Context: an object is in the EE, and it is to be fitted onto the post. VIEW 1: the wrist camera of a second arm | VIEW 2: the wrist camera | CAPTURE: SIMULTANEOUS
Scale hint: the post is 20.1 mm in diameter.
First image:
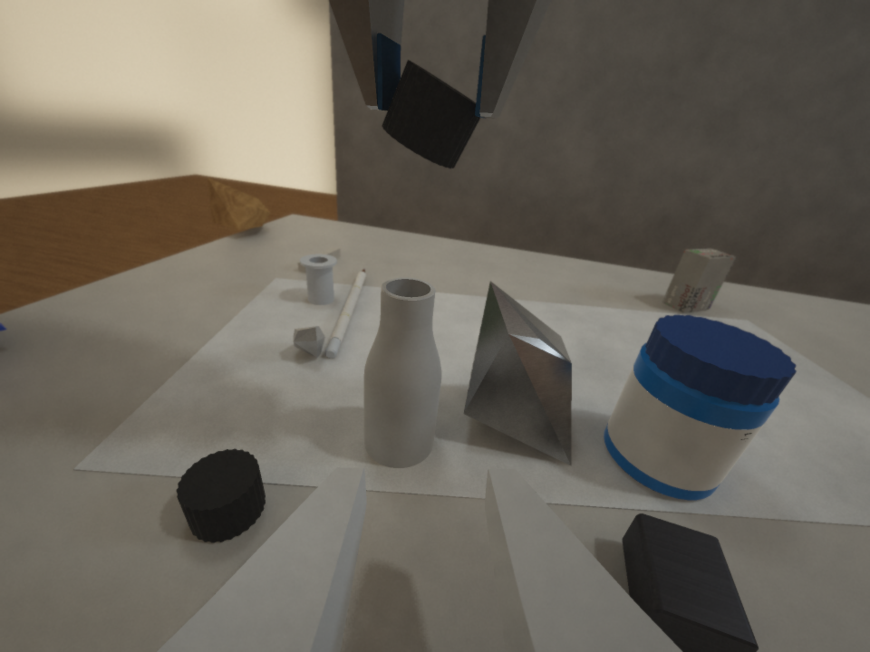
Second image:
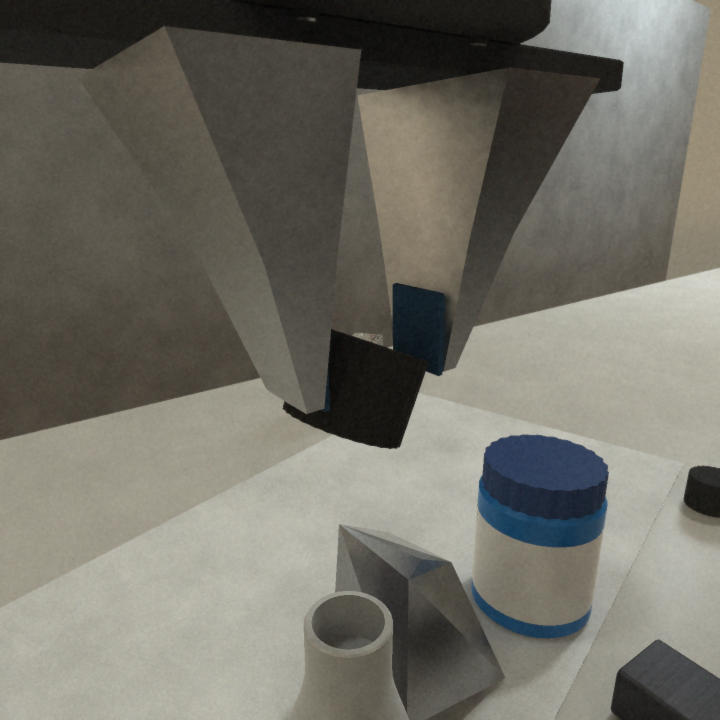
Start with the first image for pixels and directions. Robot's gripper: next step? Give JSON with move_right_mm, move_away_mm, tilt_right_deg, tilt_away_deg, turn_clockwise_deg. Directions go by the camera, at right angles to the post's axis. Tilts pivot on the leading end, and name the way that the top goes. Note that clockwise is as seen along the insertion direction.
{"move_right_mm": -0.7, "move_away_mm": -2.1, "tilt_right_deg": -23, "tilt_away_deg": 7, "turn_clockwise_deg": 0}
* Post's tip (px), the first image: x=408, y=287
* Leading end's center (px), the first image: x=419, y=146
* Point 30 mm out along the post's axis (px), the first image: x=413, y=203
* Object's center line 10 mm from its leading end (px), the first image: x=434, y=113
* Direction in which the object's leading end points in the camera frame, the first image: [-0.47, 0.71, 0.52]
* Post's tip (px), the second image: x=348, y=620
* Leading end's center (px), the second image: x=341, y=425
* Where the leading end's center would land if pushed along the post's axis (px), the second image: x=342, y=614
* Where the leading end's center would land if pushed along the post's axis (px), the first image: x=410, y=285
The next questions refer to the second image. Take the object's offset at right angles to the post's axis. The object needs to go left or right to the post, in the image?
Right
